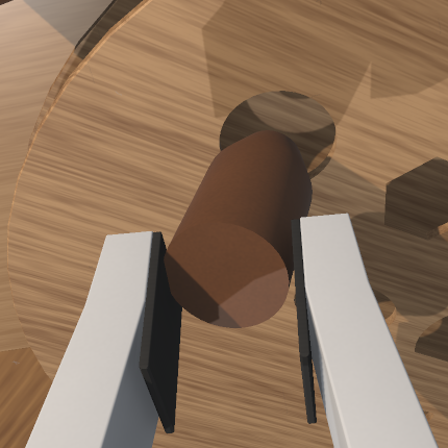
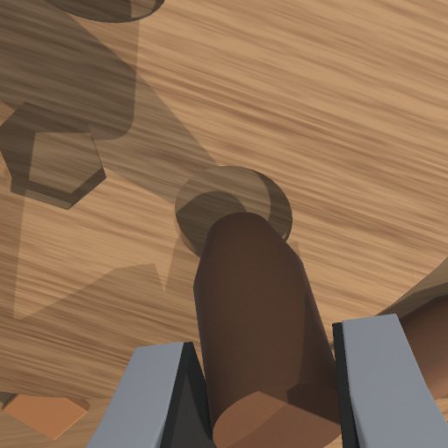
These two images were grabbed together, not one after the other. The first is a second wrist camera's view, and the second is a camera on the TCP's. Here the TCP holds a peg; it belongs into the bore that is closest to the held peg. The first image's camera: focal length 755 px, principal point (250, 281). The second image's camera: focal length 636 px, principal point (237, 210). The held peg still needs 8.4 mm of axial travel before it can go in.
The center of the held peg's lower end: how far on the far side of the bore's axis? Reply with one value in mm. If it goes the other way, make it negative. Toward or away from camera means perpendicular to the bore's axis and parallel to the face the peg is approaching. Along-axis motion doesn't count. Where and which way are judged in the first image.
-0.6
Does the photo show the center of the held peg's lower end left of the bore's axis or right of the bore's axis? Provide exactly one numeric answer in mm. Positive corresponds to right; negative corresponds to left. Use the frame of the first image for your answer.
-2.5
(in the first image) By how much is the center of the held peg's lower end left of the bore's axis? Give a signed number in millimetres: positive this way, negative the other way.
2.5
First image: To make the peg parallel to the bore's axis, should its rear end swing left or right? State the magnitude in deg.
11.4 deg right
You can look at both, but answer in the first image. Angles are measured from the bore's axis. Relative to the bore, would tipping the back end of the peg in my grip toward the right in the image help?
Yes
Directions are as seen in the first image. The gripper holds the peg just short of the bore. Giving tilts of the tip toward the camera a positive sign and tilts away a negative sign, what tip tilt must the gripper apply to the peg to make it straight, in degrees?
+10.5°
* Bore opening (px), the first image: (278, 142)
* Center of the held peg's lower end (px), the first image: (269, 160)
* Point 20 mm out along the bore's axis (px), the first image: (281, 189)
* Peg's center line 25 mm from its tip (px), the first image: (251, 209)
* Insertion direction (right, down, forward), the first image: [-0.02, -0.71, 0.70]
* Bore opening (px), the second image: (232, 219)
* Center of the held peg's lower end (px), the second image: (239, 237)
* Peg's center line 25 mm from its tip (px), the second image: (256, 313)
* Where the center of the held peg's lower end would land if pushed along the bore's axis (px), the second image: (242, 219)
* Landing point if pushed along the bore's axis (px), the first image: (268, 141)
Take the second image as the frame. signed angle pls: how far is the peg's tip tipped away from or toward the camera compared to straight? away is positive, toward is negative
-6.3°
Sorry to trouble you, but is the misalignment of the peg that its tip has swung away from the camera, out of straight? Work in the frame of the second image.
No
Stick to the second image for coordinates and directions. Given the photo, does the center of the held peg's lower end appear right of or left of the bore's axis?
Right
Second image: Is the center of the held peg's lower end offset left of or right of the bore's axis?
Right
